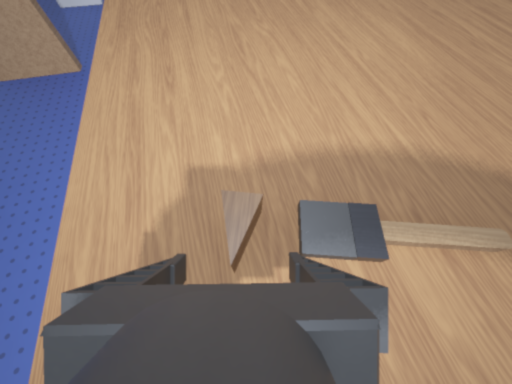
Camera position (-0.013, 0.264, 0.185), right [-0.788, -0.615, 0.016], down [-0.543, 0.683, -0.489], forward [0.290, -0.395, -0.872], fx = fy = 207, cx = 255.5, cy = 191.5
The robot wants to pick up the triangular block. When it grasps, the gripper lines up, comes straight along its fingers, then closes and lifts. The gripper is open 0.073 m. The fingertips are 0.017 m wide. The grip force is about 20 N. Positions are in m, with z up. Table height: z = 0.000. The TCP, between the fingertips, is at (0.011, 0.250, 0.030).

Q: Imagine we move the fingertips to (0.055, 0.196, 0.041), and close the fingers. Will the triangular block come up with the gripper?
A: No.

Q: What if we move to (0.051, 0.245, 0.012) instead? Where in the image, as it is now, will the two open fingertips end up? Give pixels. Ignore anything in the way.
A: (164, 235) and (249, 234)

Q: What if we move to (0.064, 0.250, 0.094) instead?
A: (81, 179) and (223, 178)

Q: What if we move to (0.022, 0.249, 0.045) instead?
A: (169, 250) and (279, 249)

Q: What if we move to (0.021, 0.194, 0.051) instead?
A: (225, 190) and (322, 190)
